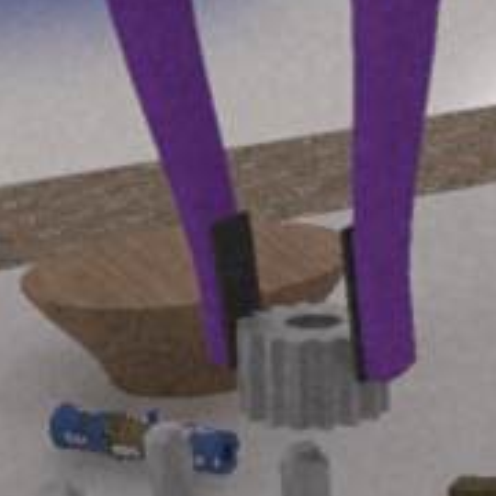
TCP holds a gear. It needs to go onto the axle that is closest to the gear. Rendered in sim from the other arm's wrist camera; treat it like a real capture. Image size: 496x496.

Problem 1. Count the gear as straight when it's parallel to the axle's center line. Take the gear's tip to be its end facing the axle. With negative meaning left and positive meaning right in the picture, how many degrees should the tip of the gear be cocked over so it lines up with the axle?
3.5°
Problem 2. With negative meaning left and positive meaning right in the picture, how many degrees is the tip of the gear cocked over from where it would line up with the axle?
-3.5°
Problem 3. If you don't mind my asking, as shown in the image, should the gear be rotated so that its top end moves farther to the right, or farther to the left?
Its top end should move 3.5° farther to the left.
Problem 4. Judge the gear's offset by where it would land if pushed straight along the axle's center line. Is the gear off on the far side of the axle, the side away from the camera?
Yes
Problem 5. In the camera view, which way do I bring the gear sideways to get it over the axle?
To the left
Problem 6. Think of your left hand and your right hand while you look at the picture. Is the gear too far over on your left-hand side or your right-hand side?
It's too far over on the right-hand side.
